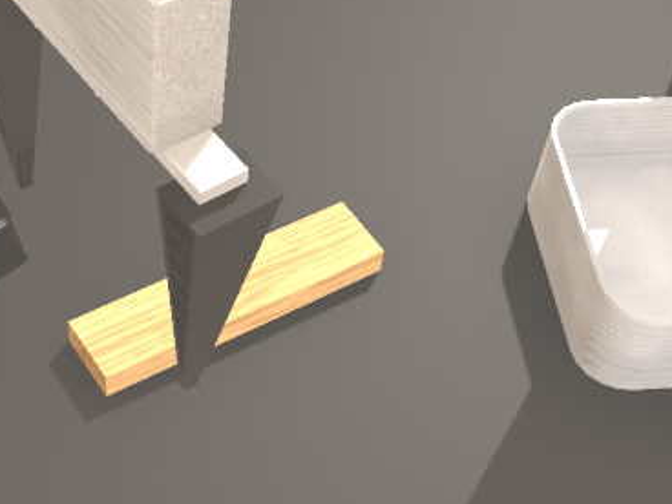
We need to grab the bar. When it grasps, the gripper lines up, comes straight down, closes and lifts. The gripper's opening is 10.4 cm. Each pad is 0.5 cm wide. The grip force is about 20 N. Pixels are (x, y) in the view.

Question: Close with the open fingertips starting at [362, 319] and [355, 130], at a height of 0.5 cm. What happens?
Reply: A finger catches its edge, and pushes it aside.
